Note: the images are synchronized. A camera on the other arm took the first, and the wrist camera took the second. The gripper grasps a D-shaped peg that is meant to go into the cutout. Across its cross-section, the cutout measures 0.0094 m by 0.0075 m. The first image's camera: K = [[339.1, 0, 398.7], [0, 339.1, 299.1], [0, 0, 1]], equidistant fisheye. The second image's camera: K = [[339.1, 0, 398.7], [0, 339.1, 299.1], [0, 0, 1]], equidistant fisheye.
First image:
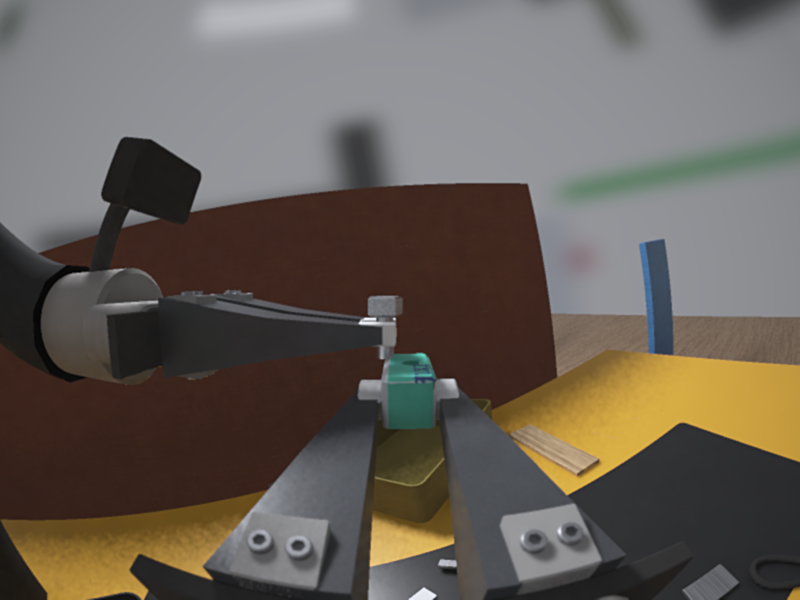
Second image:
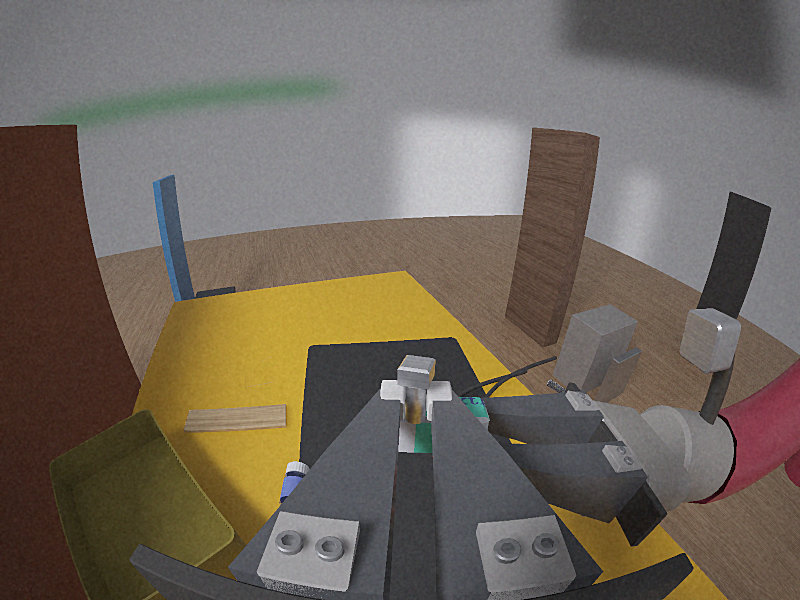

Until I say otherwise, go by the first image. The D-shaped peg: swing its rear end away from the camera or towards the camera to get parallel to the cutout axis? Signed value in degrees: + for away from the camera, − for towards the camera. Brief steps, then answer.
If it were straight, the D-shaped peg would be seen about 77° from end-on
It's seen about 78° from end-on
Its rear end leans 78 - 77 = 1° away from the camera, so its tip points towards the camera
Answer: -1

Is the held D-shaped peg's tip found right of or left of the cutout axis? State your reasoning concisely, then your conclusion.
Tip at [386, 357], cutout at [413, 362]
Gap along the axis ≈ 0.2 mm
Pushed straight in, it lands at [386, 357]
Its miss has a component of 26.8 px left
Scale that way ≈ 2.29 px/mm
Offset = 26.8 / 2.29 = 11.7 mm
Answer: Left

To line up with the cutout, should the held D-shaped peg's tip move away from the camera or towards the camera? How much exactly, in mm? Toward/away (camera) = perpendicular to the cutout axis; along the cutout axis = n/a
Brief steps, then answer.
The first image: tip at [386, 357], cutout at [413, 362]
The second image: tip at [415, 417], cutout at [437, 403]
Let g be the gap along the axis, d the offset away from the first image's camera, and s the offset to the right in the first image
s ≈ -11.7 mm
In the first image it looks 2.6 mm out along the axis: 0.97 g + 0.24 d + 0.01 s = 2.6
In the second image it looks -9.1 mm across the axis (right is positive): -0.99 d - 0.12 s = -9.1
Solving: g = 0.2 mm, d = 10.6 mm
Answer: 10.6 mm towards

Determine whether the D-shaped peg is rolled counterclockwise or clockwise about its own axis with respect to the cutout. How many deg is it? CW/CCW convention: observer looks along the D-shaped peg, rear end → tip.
14 deg clockwise

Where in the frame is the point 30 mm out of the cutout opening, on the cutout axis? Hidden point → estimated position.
[412, 291]

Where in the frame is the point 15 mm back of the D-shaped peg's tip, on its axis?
[385, 324]

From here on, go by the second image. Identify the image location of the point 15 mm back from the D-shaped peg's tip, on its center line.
[416, 388]

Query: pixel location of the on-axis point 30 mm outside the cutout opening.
[443, 345]

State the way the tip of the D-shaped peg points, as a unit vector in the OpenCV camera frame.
[-0.01, 0.96, 0.29]

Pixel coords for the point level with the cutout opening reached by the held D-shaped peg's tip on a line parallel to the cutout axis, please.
[415, 418]
